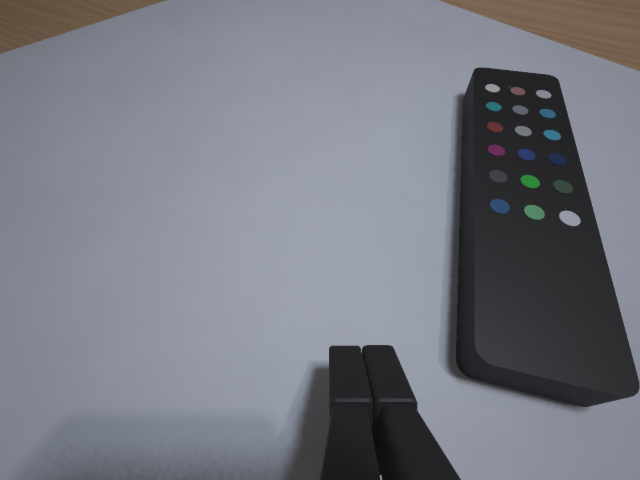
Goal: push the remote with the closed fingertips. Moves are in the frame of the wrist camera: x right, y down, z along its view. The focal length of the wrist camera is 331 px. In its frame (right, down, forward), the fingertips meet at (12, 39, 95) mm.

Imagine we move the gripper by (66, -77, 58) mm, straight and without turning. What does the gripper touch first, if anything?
The remote

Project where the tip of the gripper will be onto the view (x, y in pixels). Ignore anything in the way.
(487, 157)

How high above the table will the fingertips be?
7 mm
